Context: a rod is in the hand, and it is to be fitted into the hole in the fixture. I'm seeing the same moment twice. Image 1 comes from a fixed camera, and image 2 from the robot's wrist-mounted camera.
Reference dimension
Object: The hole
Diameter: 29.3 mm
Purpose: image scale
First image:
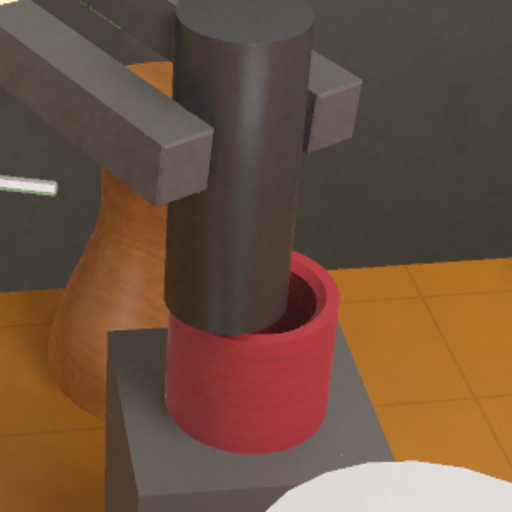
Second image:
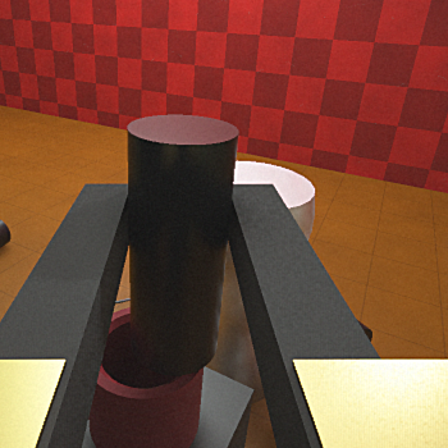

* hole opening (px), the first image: (254, 290)
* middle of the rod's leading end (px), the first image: (225, 296)
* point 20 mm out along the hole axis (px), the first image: (260, 218)
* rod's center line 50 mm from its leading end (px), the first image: (238, 103)
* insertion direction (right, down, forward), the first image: [-0.01, 0.84, 0.55]
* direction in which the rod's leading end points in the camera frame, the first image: [-0.01, 0.84, 0.55]
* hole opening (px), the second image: (145, 345)
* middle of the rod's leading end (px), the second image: (173, 340)
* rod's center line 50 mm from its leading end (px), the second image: (179, 201)
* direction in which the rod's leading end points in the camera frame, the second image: [-0.04, 0.91, 0.41]
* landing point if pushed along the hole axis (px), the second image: (173, 345)
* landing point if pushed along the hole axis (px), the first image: (224, 305)
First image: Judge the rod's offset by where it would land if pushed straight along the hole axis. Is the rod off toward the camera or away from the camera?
toward the camera
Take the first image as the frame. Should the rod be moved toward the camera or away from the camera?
away from the camera
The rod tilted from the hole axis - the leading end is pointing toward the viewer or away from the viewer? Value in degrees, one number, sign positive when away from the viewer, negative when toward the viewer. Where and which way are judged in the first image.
0
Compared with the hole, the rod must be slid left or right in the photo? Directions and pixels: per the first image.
Right
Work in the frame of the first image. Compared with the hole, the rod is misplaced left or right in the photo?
Left
